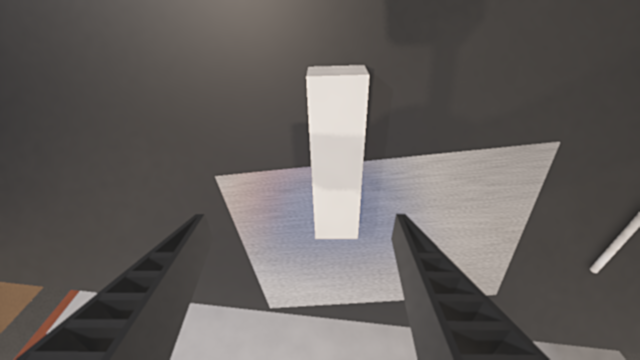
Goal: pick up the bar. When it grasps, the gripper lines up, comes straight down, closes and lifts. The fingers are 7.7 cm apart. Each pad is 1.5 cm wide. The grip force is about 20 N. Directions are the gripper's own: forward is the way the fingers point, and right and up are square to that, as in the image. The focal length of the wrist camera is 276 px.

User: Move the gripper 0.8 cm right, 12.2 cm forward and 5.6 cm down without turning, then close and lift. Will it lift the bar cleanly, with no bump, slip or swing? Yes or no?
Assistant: Yes
